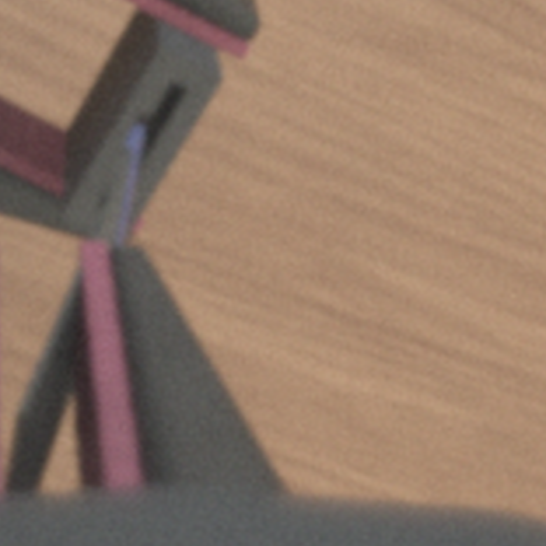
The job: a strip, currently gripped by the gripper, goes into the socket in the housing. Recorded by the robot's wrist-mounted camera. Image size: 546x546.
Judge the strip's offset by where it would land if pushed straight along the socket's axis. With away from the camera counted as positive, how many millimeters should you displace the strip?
1.5 mm
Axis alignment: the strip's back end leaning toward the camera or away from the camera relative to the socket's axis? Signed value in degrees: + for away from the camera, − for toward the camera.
-5
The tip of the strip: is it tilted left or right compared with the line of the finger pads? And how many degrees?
Right, 13°
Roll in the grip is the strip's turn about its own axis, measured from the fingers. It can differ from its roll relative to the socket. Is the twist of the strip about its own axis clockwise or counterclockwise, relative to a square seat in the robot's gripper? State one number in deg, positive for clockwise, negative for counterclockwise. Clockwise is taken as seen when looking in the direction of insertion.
8
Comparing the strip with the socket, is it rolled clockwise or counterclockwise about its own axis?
Counterclockwise
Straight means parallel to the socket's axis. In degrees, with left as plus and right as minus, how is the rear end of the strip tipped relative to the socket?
+8°
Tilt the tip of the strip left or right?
Left
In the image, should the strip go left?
No
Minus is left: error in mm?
-1.2 mm
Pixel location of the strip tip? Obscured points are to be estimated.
(130, 188)
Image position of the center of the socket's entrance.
(140, 150)
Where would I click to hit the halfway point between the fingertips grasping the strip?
(36, 329)
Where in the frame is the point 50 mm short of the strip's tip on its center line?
(20, 478)
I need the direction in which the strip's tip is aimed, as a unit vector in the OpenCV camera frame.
[0.22, -0.28, 0.93]
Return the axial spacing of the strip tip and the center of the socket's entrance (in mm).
12.3 mm
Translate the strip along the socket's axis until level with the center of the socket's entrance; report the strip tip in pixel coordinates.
(127, 137)
